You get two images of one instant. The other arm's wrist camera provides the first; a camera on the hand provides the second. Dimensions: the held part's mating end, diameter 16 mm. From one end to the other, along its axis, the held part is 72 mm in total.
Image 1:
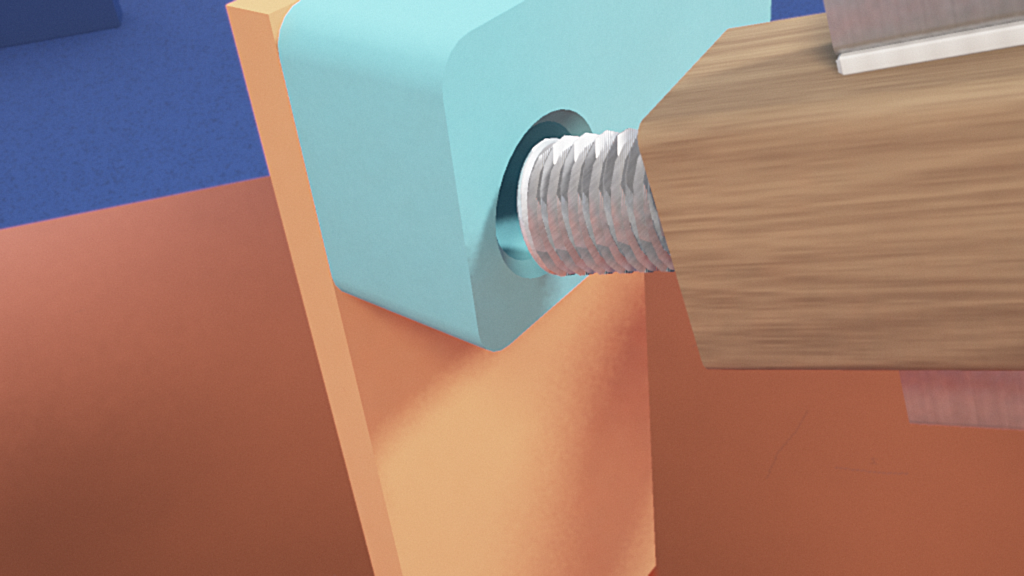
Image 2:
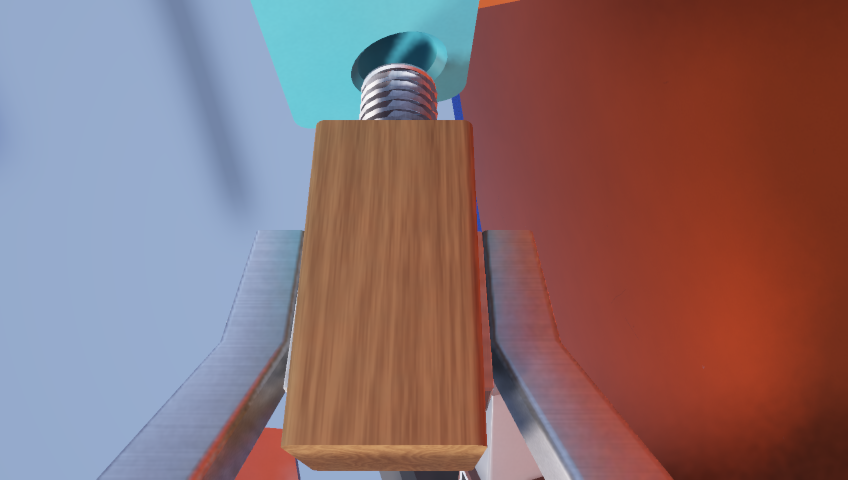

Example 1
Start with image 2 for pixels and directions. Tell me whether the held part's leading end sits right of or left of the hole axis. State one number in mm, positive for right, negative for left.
-1
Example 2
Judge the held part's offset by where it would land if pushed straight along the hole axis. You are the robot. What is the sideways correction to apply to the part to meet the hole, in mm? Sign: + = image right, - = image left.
+1 mm
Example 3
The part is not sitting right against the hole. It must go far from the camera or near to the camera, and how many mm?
Near to the camera, by 3 mm.
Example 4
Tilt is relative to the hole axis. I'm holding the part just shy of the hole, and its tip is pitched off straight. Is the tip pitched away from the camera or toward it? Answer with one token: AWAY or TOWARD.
AWAY
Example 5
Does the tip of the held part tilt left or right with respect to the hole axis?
right
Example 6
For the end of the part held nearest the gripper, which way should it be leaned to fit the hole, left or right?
right
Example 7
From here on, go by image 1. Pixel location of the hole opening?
[549, 195]
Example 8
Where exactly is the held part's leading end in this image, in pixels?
[553, 207]
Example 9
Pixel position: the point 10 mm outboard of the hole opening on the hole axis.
[621, 216]
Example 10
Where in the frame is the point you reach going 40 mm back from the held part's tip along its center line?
[921, 177]
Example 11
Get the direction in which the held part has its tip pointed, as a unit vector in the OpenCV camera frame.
[-0.82, 0.03, 0.57]
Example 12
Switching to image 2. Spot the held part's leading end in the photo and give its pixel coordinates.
[399, 89]
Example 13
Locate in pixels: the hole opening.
[399, 67]
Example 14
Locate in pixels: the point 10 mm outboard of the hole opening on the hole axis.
[412, 108]
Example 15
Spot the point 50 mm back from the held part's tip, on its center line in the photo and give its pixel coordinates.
[393, 315]
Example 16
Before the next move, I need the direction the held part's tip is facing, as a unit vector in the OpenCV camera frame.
[0.00, -0.87, 0.49]
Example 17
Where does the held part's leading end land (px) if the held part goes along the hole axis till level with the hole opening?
[395, 78]
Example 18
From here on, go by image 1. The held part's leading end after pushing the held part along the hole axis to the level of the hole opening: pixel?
[532, 201]
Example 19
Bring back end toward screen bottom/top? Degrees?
Toward screen bottom, 18°
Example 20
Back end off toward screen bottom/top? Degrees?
Toward screen top, 18°
